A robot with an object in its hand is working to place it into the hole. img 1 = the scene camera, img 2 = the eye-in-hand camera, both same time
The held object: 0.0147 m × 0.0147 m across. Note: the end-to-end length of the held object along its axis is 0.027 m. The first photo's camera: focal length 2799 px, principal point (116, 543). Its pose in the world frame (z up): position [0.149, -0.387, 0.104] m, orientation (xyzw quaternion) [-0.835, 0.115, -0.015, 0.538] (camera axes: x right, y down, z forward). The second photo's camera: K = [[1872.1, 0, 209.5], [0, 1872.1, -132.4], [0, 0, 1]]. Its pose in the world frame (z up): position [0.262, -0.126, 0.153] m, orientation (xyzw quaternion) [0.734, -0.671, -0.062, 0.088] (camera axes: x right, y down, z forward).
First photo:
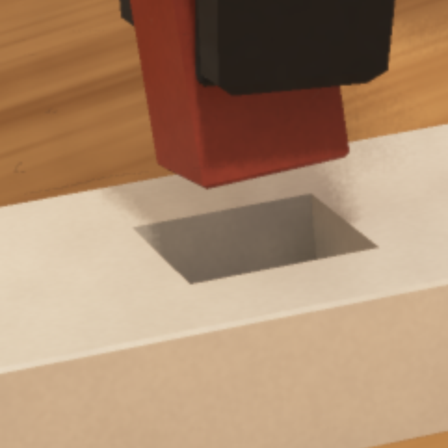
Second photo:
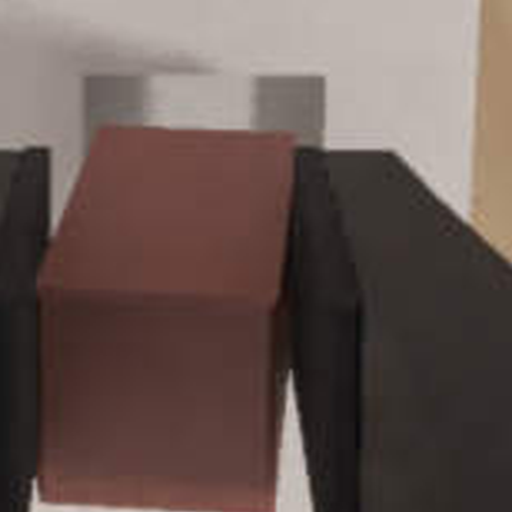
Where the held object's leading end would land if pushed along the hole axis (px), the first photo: (258, 234)
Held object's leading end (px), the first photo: (252, 163)
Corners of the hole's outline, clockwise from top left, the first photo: (131, 227), (311, 193), (379, 247), (190, 284)
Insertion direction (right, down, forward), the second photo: [-0.03, -0.21, 0.98]
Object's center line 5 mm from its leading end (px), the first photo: (244, 112)
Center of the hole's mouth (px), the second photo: (202, 190)
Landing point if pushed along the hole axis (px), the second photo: (196, 182)
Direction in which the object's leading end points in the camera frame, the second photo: [0.09, -0.25, 0.96]
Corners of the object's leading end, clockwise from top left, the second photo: (105, 128), (292, 135), (289, 307), (107, 298)
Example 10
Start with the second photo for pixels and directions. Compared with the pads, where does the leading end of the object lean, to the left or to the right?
Right
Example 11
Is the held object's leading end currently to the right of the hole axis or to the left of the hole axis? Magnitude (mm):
0 mm
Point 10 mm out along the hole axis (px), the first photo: (244, 138)
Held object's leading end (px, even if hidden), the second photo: (198, 218)
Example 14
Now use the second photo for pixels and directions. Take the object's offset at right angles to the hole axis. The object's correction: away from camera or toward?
Away from the camera.
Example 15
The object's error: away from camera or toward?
Toward the camera.
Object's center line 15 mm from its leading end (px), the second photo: (175, 314)
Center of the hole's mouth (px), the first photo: (252, 237)
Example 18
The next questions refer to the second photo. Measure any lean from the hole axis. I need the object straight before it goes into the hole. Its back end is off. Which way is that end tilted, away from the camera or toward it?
Away from the camera.
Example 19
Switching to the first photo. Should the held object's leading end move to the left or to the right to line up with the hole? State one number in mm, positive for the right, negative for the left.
-1
